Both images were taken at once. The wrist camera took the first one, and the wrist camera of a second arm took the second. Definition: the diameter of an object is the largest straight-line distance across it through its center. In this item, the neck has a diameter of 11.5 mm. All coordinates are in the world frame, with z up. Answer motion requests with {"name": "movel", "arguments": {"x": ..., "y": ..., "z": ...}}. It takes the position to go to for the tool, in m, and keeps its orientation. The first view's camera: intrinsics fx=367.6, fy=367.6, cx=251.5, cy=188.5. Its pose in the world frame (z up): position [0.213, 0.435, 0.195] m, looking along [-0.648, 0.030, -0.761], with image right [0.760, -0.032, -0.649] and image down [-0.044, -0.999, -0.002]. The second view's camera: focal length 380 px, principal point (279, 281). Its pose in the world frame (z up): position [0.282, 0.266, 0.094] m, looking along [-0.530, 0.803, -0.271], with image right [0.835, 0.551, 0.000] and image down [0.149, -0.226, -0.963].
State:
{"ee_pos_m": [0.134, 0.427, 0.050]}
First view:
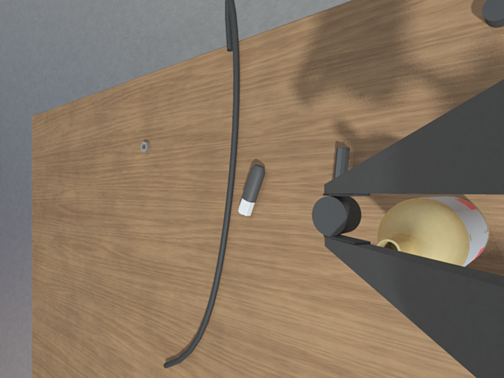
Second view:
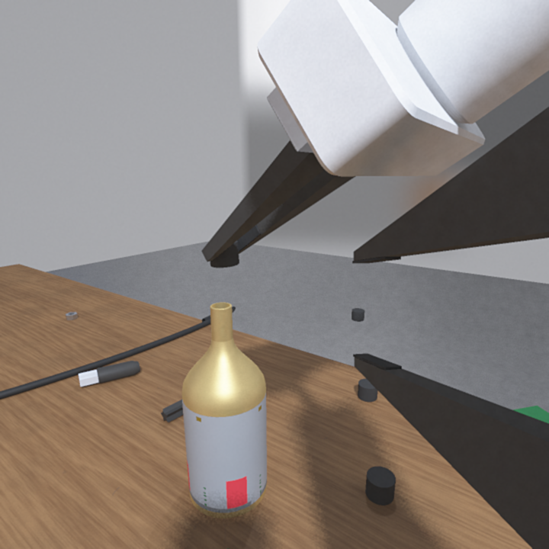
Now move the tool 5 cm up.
{"name": "movel", "arguments": {"x": 0.134, "y": 0.427, "z": 0.100}}
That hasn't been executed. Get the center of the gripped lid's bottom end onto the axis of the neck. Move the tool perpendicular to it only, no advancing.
{"name": "movel", "arguments": {"x": 0.146, "y": 0.409, "z": 0.050}}
